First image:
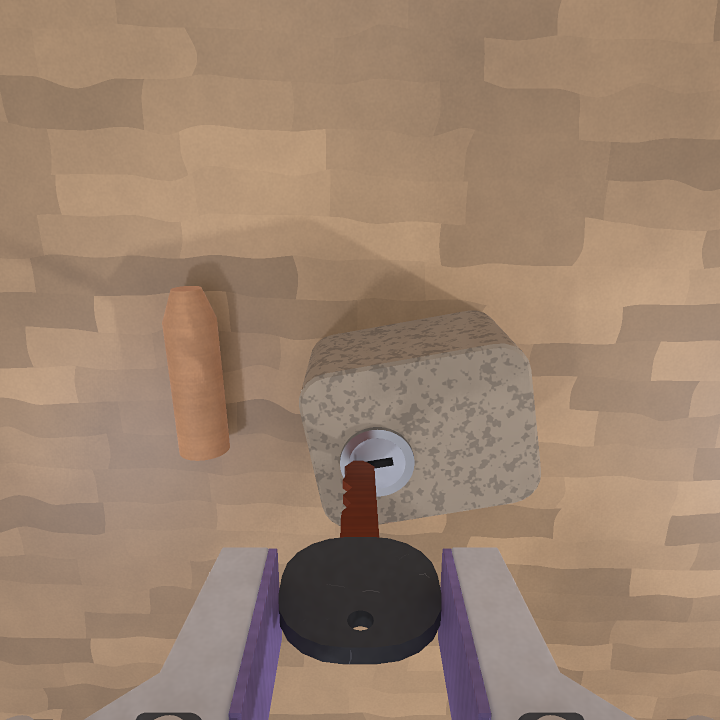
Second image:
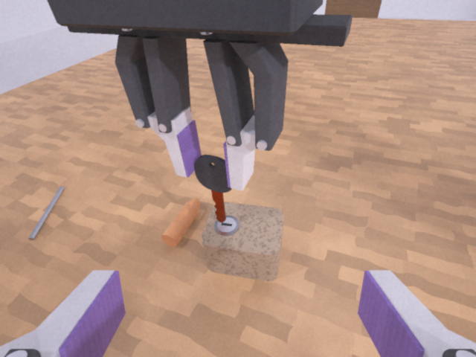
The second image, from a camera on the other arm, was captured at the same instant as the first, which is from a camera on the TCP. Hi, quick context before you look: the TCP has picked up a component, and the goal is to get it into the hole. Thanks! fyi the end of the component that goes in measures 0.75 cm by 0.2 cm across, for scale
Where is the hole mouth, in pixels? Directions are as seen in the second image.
(226, 224)
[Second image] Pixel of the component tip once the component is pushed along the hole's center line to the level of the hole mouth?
(221, 222)
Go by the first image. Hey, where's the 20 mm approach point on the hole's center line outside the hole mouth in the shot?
(380, 510)
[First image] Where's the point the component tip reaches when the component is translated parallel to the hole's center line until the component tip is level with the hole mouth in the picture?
(358, 462)
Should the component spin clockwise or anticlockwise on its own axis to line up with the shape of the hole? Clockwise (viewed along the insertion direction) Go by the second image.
anticlockwise
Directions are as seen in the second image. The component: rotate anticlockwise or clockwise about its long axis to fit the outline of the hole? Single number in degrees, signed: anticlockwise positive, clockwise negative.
10
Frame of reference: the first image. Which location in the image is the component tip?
(358, 464)
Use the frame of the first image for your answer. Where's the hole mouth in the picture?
(377, 463)
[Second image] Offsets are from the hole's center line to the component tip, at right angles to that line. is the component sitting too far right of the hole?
no
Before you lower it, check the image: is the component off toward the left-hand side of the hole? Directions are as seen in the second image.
Yes
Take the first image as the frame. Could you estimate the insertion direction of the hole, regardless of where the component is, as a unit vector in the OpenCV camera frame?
[0.00, -0.31, 0.95]
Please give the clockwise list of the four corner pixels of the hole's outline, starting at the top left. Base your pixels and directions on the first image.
(360, 462), (392, 457), (393, 465), (362, 470)
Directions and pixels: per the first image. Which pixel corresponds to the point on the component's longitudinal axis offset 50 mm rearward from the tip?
(360, 621)
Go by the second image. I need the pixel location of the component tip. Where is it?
(221, 221)
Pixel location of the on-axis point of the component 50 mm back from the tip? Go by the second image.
(213, 166)
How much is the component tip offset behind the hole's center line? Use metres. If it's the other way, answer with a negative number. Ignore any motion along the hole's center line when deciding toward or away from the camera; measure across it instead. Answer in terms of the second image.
0.0028
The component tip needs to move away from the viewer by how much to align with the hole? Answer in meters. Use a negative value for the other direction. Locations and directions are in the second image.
-0.0028
